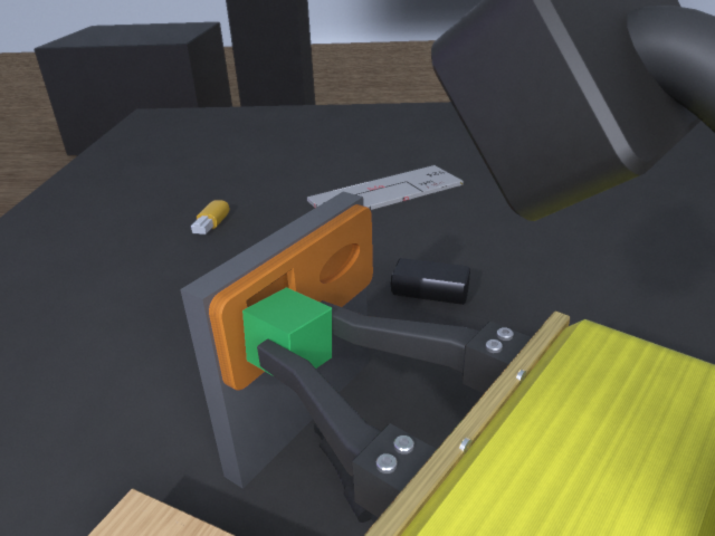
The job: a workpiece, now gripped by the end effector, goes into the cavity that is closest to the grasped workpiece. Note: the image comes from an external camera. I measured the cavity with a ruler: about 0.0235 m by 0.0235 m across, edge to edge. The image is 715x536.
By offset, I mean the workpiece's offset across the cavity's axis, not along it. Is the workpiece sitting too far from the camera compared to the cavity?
No
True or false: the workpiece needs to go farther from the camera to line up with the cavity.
True
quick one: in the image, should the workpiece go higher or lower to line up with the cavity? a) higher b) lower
a
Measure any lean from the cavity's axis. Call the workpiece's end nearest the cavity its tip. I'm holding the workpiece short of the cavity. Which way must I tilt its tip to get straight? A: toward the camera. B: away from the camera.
A
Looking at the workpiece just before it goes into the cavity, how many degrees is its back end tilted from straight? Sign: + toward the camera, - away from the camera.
+3°
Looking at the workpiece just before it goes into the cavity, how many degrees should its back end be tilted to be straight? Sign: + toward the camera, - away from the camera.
-3°
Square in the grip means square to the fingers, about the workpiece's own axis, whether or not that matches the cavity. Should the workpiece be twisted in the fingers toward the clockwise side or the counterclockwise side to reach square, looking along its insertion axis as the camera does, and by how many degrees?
the counterclockwise side, 5 degrees
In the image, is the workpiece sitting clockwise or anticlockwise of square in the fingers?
clockwise
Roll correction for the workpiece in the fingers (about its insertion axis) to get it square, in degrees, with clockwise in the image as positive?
-5°
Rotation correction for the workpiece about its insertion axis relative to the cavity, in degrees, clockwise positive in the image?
-5
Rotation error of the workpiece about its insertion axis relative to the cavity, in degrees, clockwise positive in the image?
+5
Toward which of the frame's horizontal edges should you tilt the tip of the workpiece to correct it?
Toward the bottom edge
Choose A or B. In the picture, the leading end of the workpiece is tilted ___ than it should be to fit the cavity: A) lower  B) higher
B
